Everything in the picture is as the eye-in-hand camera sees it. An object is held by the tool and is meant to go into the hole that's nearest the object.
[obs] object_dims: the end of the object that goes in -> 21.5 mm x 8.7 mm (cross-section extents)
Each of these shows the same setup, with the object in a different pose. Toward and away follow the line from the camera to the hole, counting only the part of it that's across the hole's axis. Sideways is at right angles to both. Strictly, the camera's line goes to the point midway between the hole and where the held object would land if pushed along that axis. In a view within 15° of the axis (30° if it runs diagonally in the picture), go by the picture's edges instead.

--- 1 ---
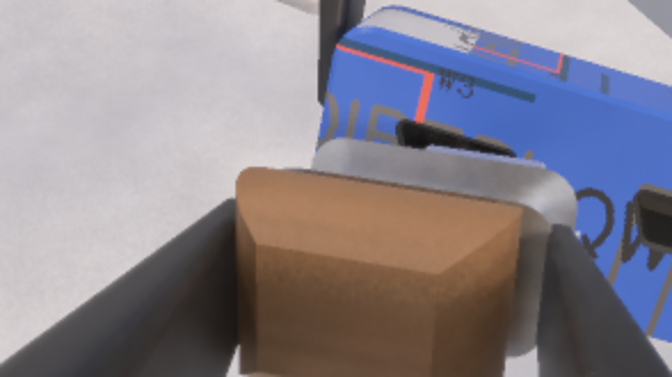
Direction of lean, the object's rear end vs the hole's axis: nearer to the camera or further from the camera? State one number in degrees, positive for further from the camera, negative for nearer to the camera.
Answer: 0
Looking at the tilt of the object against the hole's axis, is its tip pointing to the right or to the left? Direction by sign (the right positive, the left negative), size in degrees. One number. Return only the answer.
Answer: +8
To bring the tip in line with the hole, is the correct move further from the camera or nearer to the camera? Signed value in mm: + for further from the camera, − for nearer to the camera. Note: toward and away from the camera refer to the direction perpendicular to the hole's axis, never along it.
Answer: +4.2
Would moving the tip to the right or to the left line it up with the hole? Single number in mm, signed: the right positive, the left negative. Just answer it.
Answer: -6.6

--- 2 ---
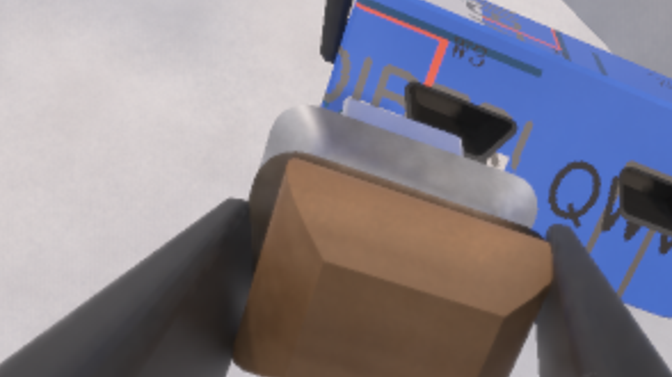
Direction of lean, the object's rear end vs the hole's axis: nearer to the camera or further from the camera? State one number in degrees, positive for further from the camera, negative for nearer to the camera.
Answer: +1
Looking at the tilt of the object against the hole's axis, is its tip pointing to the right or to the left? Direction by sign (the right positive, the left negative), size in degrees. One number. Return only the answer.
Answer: -2
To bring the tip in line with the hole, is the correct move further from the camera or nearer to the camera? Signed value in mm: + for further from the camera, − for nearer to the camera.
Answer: +4.7
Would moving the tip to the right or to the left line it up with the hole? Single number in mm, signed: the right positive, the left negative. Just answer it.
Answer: +10.7

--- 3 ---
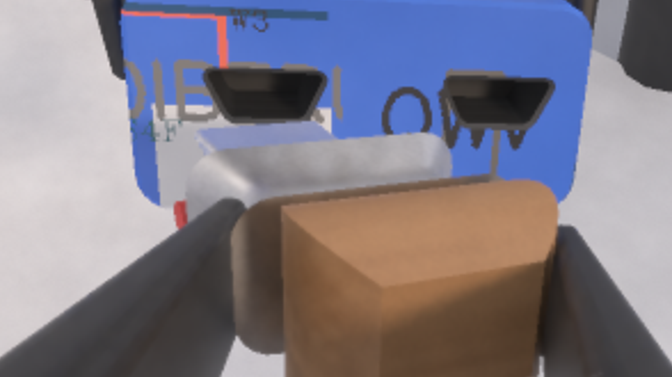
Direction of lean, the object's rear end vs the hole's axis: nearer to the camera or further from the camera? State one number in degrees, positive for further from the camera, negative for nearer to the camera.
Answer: +1
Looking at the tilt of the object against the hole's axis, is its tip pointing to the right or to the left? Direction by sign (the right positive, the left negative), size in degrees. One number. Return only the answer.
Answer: -18
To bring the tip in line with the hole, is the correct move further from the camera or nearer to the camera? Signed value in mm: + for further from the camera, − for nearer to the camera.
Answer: +0.3
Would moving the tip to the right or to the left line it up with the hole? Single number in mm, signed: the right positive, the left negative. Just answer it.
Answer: +2.6

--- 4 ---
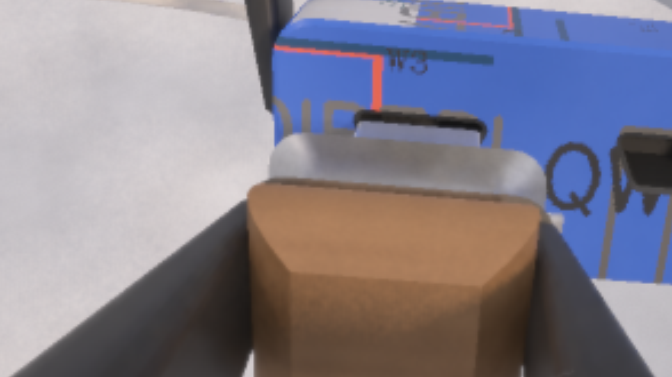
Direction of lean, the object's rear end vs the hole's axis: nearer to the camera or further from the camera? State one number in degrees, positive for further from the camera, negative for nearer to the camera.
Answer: 0
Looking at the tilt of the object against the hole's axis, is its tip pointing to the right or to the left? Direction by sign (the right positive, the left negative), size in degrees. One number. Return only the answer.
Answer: 0
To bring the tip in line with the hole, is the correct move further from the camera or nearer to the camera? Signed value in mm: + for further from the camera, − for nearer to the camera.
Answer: +0.1
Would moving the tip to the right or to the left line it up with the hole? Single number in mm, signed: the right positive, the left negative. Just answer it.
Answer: 0.0

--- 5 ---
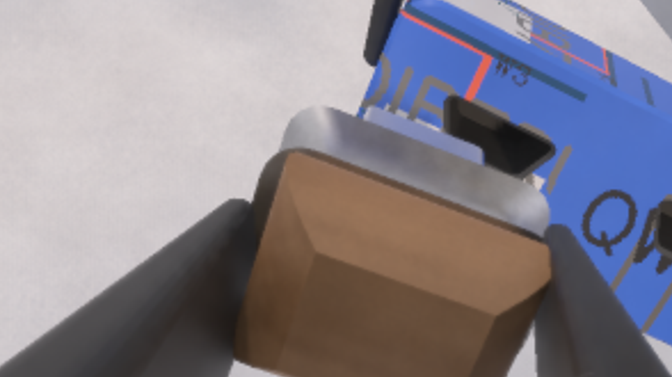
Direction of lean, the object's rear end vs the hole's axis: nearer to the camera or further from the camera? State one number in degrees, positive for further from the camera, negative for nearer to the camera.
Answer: -3
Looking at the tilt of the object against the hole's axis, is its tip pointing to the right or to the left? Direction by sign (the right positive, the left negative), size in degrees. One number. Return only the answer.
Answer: -3
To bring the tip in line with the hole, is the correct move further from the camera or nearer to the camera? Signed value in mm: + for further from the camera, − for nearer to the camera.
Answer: +2.7
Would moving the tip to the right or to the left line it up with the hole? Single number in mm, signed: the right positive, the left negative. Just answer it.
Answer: +13.1

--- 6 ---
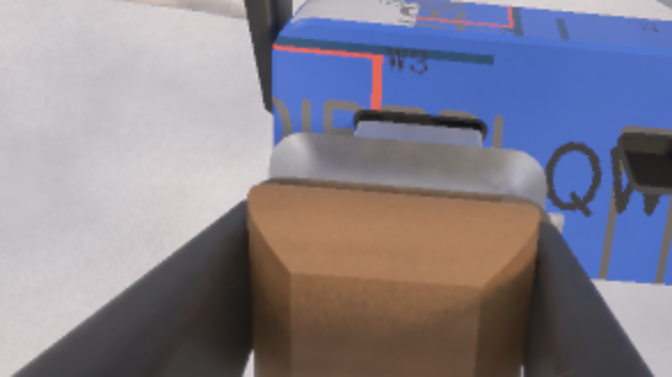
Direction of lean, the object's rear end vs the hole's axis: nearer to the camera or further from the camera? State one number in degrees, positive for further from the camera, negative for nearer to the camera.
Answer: 0
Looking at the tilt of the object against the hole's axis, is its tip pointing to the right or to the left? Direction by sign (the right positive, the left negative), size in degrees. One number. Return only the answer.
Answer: 0
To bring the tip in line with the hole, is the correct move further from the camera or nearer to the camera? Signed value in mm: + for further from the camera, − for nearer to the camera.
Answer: 0.0
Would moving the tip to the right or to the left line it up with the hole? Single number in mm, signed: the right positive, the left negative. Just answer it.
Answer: 0.0

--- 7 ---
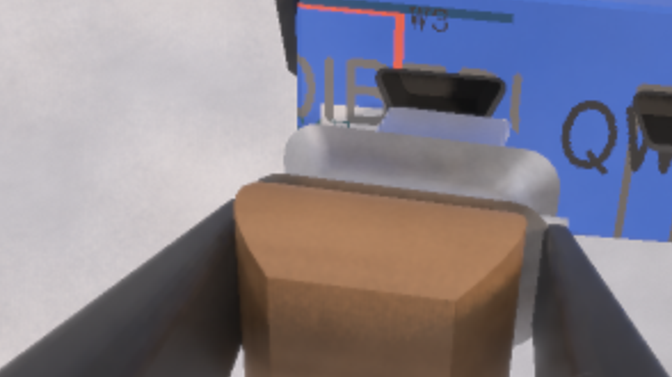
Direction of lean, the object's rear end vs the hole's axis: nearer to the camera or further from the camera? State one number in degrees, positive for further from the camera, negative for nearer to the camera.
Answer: +3
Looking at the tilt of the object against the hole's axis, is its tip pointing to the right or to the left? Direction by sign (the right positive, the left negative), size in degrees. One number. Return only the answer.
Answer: +6
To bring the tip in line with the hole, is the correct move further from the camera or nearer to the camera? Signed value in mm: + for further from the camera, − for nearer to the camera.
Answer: -2.7
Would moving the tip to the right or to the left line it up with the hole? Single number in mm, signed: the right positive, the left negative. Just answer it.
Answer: -2.4

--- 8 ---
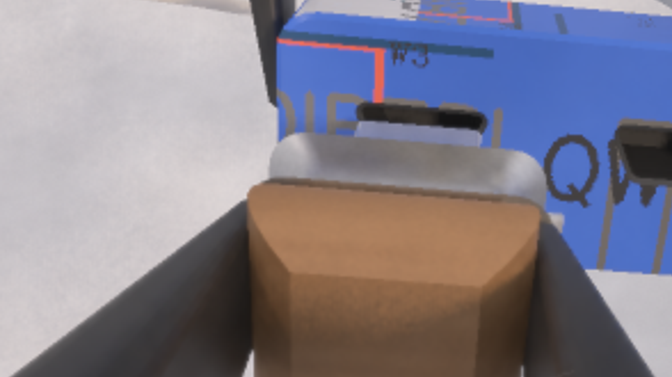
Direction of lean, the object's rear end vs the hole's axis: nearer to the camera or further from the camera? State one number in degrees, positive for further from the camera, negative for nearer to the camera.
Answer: 0
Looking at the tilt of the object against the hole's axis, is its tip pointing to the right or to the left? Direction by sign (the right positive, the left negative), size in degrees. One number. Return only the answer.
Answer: 0
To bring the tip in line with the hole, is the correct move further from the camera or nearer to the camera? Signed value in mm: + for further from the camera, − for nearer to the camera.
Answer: -0.1
